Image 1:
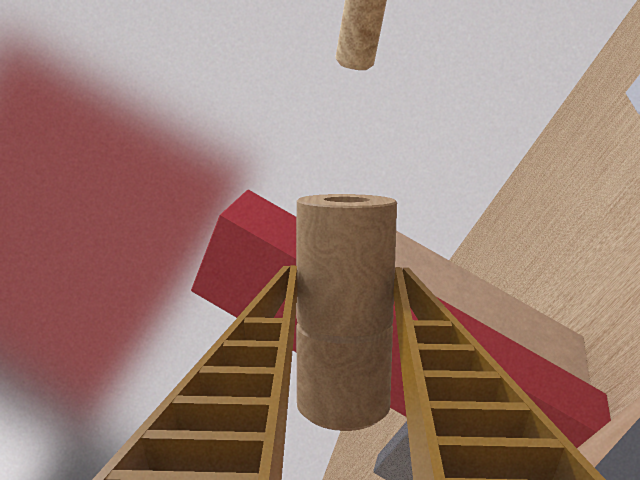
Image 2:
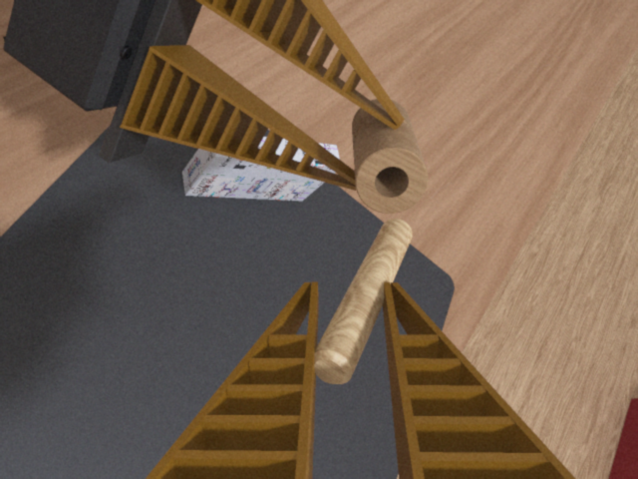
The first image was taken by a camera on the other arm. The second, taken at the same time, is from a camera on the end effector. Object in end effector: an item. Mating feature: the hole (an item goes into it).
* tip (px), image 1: [353, 67]
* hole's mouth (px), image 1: [346, 199]
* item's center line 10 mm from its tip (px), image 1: [362, 19]
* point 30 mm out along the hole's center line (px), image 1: [349, 66]
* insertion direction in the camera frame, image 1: [-0.01, 0.98, 0.19]
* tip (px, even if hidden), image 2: [397, 230]
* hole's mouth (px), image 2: [391, 182]
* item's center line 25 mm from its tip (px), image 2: [373, 279]
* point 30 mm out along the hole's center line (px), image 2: [400, 228]
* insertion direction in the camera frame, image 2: [0.03, -0.52, 0.85]
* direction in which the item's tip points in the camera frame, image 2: [0.35, -0.49, 0.80]
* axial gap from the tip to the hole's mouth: 30 mm
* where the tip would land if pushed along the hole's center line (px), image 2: [389, 184]
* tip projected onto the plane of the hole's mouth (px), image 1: [351, 199]

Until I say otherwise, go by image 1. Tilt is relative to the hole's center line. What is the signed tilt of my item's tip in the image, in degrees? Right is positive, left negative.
-10°

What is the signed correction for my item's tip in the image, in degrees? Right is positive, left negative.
10°
